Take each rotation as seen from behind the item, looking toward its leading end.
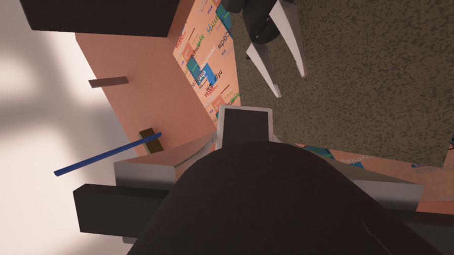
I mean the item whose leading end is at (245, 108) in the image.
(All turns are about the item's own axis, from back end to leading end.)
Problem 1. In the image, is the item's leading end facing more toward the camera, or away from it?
away

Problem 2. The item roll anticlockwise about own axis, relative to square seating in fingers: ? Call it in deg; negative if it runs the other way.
-5
